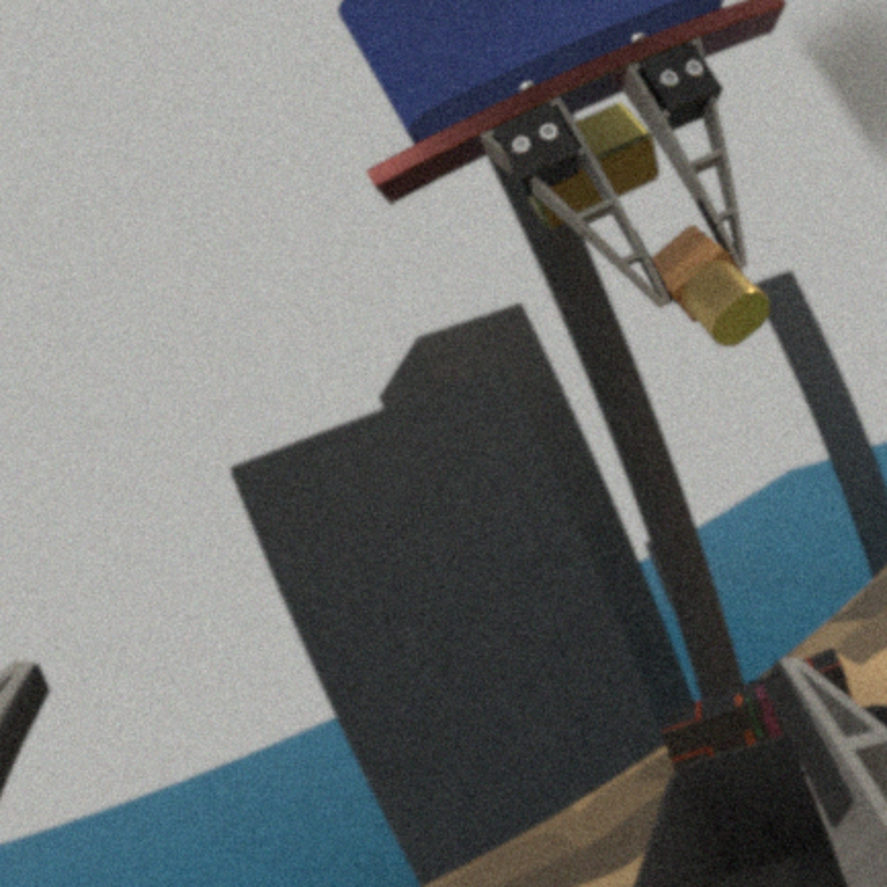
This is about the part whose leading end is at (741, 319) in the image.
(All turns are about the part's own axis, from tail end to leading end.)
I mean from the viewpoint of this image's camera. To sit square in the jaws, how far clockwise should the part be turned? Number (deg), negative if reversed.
+18

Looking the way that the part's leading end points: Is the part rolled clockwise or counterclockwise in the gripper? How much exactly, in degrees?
clockwise, 18 degrees
